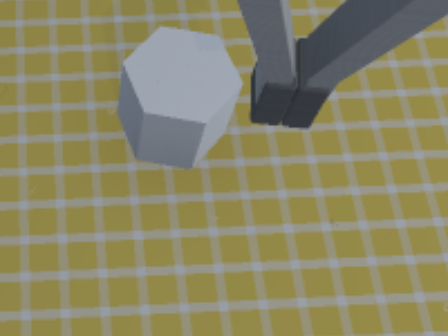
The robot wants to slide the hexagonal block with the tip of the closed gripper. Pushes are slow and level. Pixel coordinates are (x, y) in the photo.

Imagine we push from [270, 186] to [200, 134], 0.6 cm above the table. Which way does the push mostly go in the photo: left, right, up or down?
left

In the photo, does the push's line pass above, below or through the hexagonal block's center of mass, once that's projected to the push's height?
Through it

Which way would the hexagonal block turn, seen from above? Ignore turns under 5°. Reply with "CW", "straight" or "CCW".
straight
